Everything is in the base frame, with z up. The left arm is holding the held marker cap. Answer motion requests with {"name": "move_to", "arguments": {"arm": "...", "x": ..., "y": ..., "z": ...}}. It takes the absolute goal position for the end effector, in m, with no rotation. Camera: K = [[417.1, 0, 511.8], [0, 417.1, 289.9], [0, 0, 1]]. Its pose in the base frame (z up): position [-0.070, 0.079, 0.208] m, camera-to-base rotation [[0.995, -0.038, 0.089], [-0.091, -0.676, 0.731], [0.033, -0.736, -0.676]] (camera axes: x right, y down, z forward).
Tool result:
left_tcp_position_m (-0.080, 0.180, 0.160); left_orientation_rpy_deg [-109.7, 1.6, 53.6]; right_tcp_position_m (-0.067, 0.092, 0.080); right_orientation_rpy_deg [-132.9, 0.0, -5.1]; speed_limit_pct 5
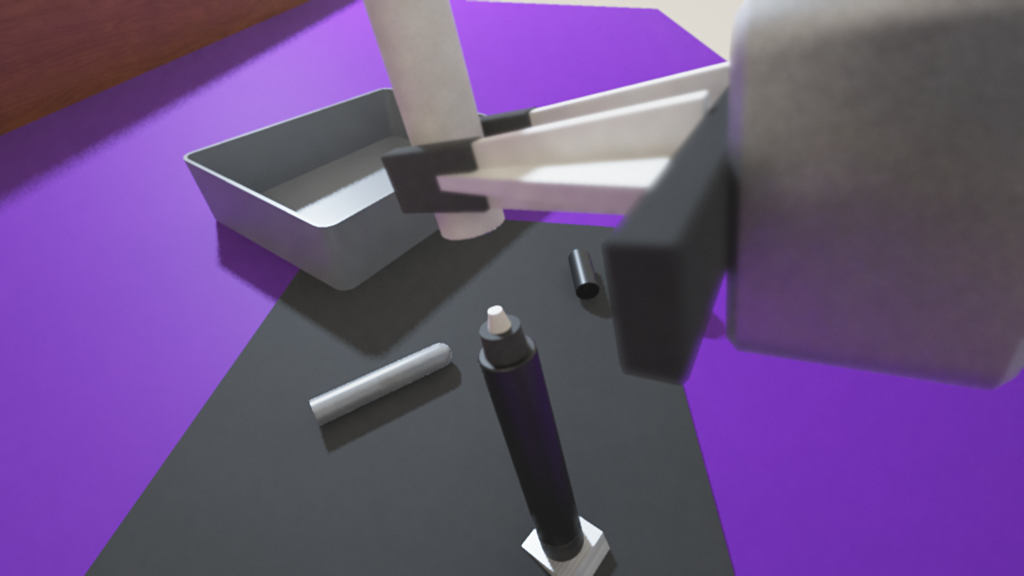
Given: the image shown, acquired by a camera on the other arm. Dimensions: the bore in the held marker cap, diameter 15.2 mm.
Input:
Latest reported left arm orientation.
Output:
[-109.7, 1.6, 53.6]
